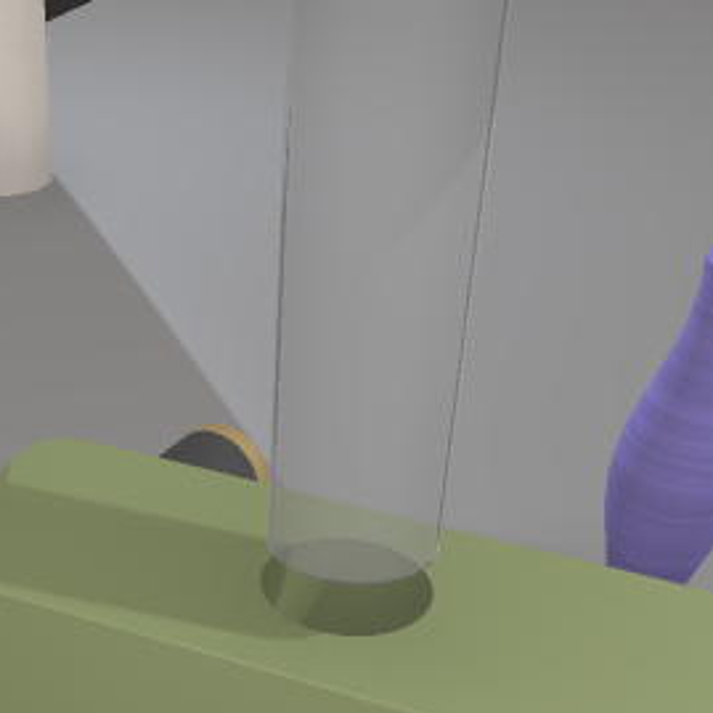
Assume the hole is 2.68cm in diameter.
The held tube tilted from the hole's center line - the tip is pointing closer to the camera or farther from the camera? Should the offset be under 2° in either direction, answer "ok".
closer
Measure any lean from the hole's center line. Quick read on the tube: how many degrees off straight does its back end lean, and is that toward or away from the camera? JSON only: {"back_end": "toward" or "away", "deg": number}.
{"back_end": "away", "deg": 8}
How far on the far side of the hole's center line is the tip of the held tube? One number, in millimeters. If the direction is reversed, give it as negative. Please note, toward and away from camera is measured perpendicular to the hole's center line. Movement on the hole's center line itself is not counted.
-3.9
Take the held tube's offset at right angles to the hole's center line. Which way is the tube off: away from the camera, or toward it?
toward
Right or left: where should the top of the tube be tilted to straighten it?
right
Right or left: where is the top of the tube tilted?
left
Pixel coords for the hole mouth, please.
(346, 584)
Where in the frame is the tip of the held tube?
(352, 550)
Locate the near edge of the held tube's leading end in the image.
(347, 583)
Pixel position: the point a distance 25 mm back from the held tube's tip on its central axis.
(366, 379)
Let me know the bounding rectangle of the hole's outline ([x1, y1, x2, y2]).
[260, 537, 432, 636]
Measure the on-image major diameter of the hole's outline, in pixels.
173
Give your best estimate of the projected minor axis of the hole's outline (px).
97
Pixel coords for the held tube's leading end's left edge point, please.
(276, 545)
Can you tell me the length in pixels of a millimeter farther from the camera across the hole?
3.7
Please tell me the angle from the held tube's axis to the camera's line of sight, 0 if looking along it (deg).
66
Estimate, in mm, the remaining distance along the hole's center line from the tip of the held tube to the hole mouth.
8.7 mm
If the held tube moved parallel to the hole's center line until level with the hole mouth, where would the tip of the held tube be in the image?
(345, 598)
